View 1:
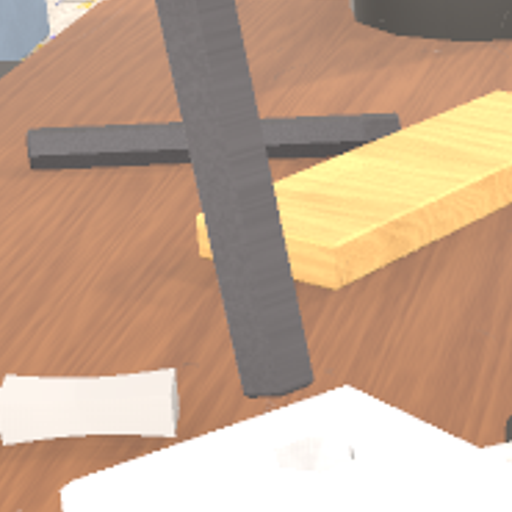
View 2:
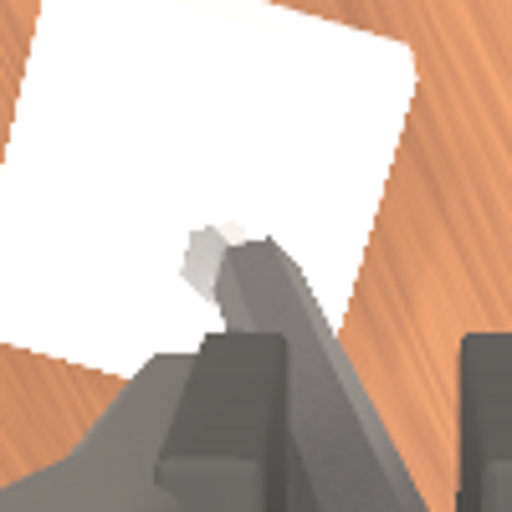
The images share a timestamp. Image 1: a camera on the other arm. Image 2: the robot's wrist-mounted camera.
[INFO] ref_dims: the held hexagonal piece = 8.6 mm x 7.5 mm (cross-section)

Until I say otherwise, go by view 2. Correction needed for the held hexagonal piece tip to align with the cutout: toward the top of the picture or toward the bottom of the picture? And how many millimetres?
0.5 mm down
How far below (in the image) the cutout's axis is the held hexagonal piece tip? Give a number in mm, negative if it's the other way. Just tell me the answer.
-0.5
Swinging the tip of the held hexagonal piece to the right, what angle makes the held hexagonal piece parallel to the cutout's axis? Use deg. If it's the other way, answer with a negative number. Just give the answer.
11
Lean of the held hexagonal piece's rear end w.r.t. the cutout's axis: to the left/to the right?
Right
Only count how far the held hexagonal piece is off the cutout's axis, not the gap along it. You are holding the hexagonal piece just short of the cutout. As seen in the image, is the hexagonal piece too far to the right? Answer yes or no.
Yes
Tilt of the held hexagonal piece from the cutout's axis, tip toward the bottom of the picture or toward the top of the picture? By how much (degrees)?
1° up
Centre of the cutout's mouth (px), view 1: [314, 453]
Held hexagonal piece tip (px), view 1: [278, 387]
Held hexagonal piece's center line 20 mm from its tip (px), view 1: [238, 202]
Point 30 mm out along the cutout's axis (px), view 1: [295, 182]
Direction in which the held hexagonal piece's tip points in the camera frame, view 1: [0.14, 0.91, 0.38]
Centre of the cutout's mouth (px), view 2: [224, 264]
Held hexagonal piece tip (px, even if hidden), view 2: [256, 276]
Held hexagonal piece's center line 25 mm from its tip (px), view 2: [291, 362]
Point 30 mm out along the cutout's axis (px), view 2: [188, 355]
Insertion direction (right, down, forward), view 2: [0.01, -0.24, 0.97]
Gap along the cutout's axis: 7.0 mm
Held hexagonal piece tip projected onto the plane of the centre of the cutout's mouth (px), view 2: [261, 259]
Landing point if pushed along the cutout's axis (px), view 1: [283, 447]
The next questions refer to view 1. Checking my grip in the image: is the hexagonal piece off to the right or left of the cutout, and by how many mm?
Left, 3.3 mm
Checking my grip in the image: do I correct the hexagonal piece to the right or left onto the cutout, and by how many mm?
Right, 3.3 mm
